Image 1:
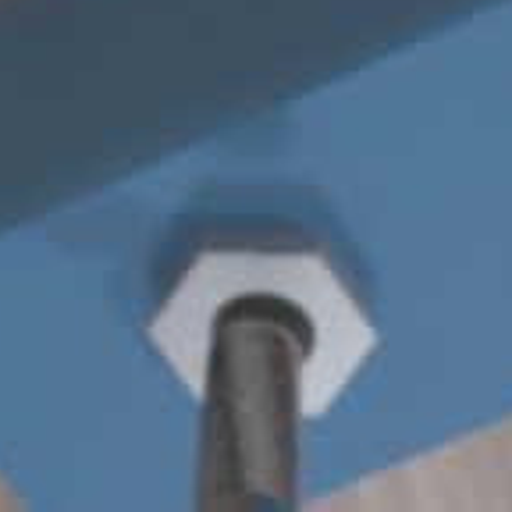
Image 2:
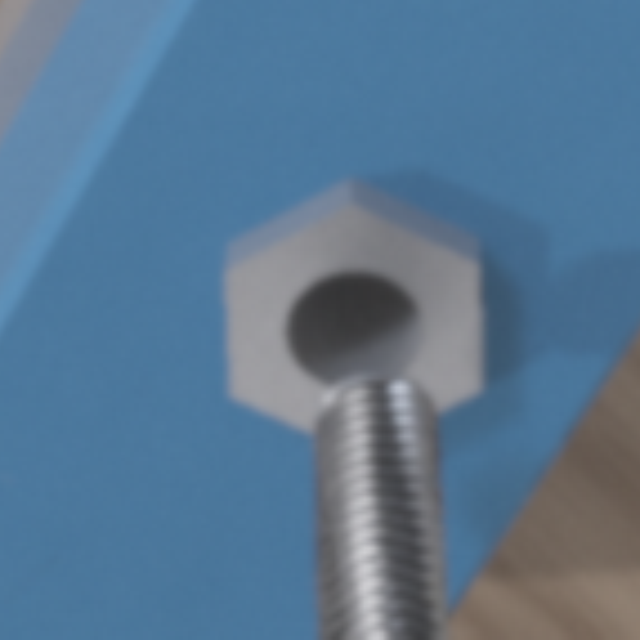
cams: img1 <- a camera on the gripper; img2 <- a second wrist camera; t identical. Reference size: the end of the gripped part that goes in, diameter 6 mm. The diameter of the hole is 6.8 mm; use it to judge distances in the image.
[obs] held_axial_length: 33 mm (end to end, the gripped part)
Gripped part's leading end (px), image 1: (254, 359)
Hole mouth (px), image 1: (262, 335)
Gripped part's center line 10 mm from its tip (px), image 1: (248, 462)
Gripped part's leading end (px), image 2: (376, 415)
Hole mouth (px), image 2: (354, 331)
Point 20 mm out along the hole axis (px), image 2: (345, 610)
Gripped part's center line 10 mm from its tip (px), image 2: (381, 581)
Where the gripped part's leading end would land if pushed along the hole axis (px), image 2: (377, 359)
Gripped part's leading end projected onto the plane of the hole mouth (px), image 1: (260, 309)
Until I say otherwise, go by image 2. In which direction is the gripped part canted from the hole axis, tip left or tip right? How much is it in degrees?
2° left
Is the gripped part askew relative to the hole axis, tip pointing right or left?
Left
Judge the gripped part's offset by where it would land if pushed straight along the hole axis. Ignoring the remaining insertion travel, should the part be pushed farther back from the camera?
No.
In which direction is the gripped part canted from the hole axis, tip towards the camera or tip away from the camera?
Towards
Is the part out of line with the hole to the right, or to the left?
right
